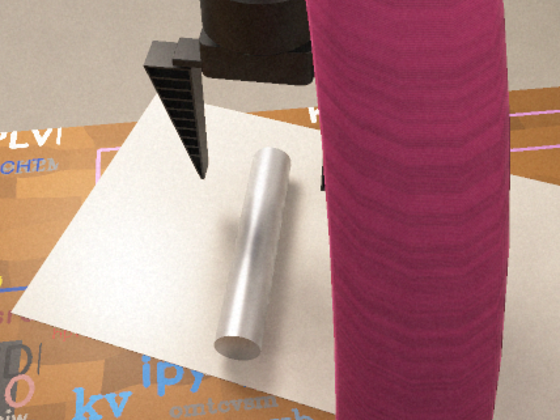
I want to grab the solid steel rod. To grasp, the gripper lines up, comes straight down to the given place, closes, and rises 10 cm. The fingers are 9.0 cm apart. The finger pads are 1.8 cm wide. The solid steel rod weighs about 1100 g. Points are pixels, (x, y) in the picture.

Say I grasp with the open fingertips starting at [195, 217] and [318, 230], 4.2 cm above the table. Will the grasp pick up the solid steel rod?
No
